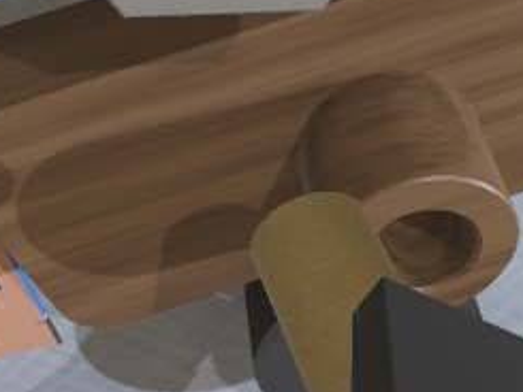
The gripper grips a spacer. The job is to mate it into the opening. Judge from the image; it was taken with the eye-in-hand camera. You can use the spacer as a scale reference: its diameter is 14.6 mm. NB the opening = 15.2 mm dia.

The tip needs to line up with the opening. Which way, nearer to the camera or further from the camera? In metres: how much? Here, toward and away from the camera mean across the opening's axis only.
further, 0.0125 m
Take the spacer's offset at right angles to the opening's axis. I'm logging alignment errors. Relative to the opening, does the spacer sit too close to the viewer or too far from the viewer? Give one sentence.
It sits too close to the viewer.
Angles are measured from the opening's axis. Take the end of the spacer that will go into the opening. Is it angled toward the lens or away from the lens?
Toward the lens
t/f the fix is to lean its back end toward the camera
true
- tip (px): [309, 235]
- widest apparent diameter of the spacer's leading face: 121 px
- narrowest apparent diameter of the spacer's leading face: 75 px
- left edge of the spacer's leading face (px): [252, 258]
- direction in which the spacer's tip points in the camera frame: [-0.43, -0.70, 0.57]
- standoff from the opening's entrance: 0.0035 m
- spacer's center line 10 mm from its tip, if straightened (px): [321, 296]
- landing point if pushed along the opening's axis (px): [305, 215]
